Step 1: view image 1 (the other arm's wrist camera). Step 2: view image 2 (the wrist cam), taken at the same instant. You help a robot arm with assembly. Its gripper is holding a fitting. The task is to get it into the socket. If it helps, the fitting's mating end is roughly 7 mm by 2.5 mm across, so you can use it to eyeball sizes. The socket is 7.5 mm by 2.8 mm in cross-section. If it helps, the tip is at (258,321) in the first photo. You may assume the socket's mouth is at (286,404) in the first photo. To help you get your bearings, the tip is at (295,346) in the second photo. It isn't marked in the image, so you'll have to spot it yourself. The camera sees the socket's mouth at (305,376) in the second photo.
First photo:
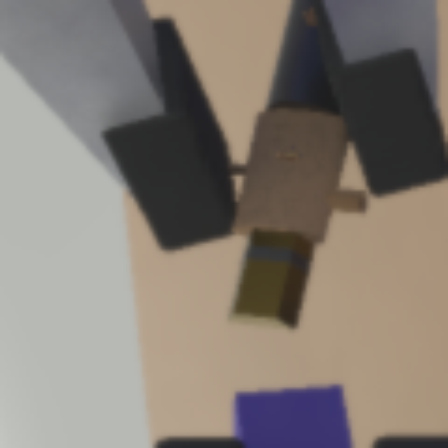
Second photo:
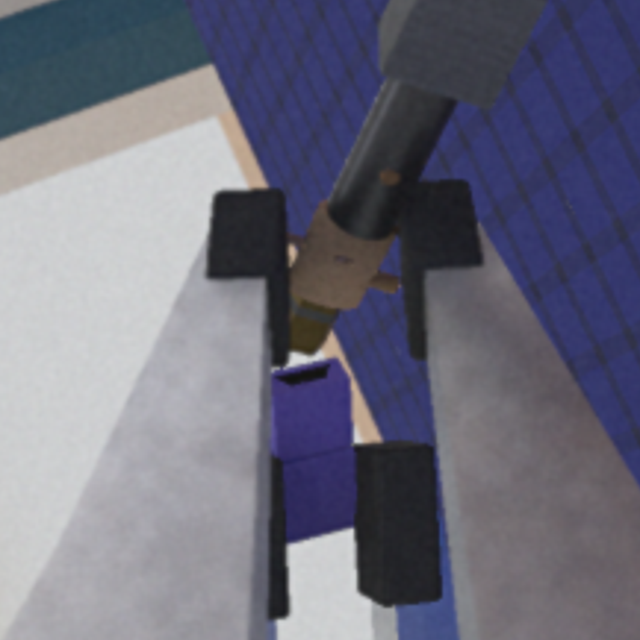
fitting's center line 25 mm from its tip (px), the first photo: (313,84)
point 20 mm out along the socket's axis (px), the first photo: (259,235)
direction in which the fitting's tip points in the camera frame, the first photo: [-0.21, 0.94, -0.27]
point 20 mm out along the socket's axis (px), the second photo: (296,236)
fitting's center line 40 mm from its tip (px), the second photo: (423,87)
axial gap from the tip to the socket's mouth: 7.2 mm
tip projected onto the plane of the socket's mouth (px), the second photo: (299,395)
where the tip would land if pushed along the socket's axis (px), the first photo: (268,384)
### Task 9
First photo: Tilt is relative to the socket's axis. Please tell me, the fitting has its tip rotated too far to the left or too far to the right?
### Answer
Too far to the left.
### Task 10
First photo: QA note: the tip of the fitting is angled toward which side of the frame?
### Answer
Left
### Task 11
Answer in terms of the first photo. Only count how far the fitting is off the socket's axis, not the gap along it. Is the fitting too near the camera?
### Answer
Yes
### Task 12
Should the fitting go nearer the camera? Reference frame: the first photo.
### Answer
No
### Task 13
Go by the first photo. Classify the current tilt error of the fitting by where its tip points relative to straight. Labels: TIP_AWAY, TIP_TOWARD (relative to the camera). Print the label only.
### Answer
TIP_AWAY
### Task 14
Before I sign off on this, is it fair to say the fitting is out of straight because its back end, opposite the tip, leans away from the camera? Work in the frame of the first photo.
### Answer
No
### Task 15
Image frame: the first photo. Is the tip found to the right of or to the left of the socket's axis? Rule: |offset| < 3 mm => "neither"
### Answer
neither
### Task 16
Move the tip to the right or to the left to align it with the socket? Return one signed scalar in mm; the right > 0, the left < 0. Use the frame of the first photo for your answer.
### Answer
1.4
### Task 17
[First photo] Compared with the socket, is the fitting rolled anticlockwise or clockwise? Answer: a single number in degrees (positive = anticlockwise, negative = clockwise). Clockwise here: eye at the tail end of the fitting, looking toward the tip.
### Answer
-18
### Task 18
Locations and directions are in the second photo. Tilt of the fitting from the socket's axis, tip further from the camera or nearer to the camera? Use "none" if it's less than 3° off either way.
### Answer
further
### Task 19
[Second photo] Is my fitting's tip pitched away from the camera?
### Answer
Yes.
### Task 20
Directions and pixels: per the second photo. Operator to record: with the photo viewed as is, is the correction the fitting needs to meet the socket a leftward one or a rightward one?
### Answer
Rightward
